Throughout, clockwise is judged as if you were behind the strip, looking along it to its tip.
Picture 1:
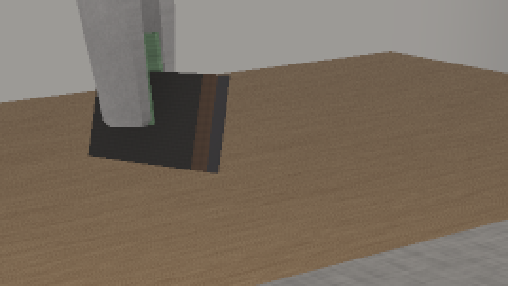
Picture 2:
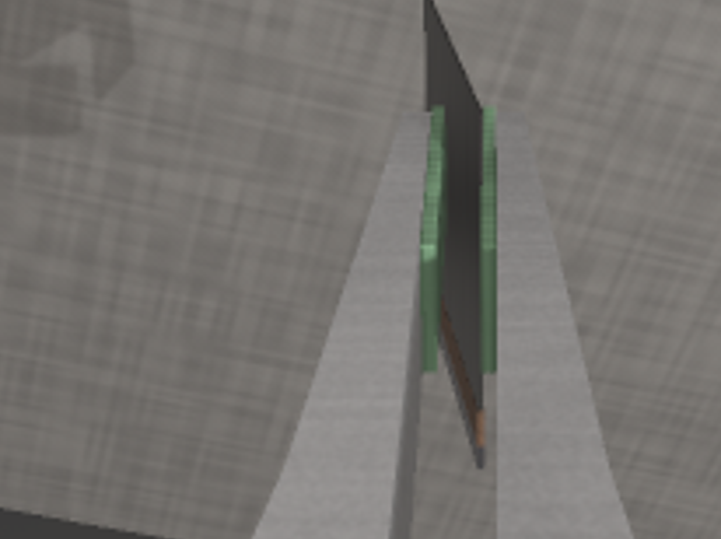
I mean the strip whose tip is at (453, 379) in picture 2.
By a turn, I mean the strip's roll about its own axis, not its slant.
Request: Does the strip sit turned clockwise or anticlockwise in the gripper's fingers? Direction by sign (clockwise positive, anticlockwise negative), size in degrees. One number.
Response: -16
